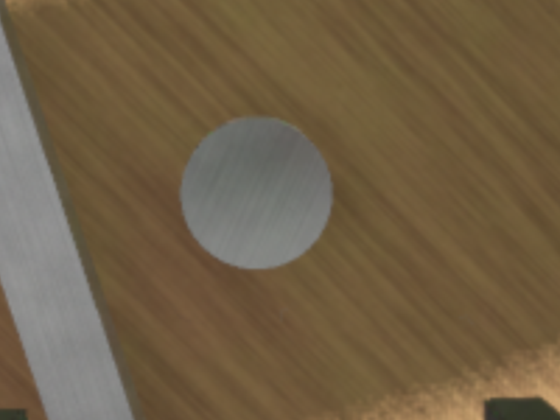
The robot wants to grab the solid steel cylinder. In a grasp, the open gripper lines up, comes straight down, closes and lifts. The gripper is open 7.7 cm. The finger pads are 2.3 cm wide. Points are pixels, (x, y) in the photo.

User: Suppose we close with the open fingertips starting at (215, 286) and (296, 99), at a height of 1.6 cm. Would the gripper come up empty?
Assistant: No.
